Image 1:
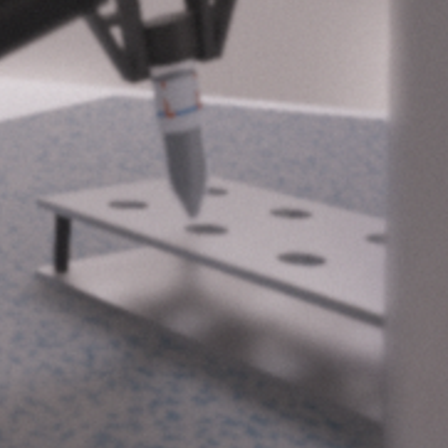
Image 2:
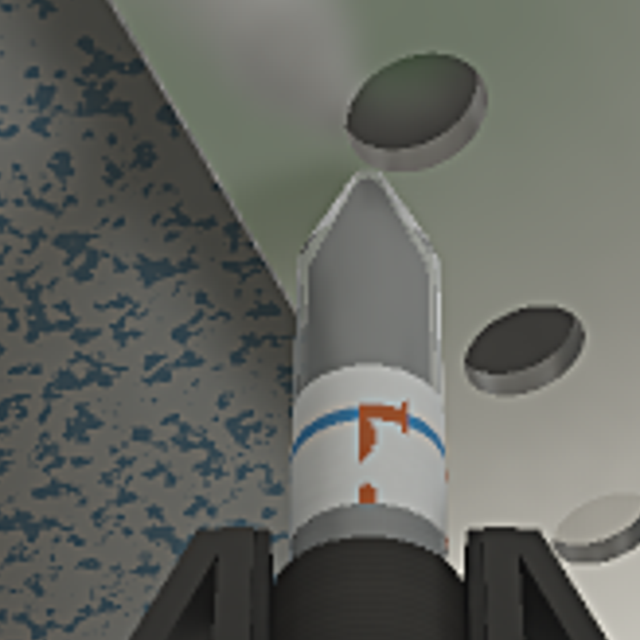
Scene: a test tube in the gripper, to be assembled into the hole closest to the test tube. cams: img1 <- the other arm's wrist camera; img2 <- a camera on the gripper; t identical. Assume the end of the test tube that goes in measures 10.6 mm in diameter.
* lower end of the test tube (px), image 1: (194, 219)
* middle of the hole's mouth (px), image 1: (206, 229)
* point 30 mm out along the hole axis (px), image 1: (219, 110)
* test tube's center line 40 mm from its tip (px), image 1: (171, 60)
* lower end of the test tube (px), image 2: (368, 182)
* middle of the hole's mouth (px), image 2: (417, 114)
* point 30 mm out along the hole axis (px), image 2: (528, 394)
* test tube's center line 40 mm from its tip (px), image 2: (368, 597)
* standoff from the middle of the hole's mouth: 3.6 mm
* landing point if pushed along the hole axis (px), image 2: (357, 152)
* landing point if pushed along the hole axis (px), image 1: (192, 233)
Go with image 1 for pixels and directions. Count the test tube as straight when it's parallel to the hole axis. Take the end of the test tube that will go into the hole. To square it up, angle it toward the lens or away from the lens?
Toward the lens
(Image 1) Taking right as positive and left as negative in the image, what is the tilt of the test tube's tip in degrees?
13°
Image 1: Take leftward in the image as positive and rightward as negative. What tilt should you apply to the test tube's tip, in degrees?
13°
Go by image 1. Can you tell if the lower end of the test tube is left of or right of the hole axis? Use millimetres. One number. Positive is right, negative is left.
-3.2
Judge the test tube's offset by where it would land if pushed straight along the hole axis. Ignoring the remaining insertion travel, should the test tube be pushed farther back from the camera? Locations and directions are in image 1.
Yes.
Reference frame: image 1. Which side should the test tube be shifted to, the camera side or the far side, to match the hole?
The far side, 4.5 mm.
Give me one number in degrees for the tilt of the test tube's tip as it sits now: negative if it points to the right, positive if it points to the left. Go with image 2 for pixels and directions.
-13°
